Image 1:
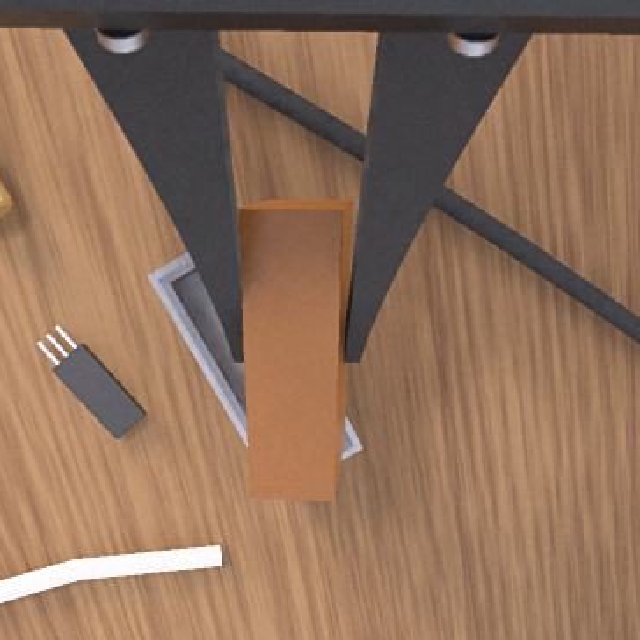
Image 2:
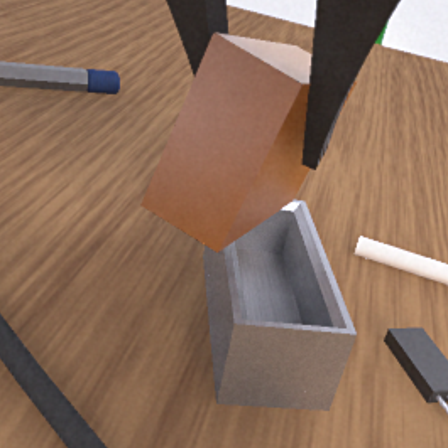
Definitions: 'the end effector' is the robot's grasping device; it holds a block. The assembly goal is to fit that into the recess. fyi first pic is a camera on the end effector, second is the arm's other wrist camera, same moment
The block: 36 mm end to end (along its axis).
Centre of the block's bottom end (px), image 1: (310, 329)
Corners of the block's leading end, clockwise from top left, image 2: (140, 205), (236, 168), (292, 201), (217, 253)

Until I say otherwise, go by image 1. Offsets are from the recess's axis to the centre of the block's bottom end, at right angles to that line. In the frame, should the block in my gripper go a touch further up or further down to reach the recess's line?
down

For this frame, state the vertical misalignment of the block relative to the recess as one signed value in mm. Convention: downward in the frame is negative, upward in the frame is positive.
+9.8 mm

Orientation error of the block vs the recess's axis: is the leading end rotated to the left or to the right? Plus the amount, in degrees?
Right, 12°

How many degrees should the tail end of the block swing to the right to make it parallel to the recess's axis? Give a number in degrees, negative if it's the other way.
+12
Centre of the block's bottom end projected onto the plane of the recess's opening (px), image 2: (219, 250)
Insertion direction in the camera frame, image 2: [-0.21, 0.81, 0.55]
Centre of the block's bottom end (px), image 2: (228, 203)
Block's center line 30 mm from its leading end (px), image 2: (286, 86)

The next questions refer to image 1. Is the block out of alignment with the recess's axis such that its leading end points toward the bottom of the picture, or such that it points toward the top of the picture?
Up

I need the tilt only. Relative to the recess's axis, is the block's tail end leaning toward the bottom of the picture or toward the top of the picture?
Down
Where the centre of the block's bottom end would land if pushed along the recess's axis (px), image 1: (305, 327)
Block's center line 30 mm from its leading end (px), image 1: (294, 362)
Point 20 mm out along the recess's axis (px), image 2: (293, 181)
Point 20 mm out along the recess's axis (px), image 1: (263, 374)

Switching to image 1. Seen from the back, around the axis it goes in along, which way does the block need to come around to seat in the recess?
Counterclockwise

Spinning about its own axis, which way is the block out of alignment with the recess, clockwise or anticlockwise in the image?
It's out clockwise.
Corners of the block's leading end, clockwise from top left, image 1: (270, 199), (353, 200), (344, 441), (275, 438)
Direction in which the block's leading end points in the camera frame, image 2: [-0.45, 0.79, 0.43]
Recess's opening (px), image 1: (261, 366)
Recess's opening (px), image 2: (276, 251)

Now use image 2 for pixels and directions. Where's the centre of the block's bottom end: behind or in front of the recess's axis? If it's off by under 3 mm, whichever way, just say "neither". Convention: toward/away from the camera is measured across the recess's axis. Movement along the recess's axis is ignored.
In front

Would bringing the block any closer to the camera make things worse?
Yes
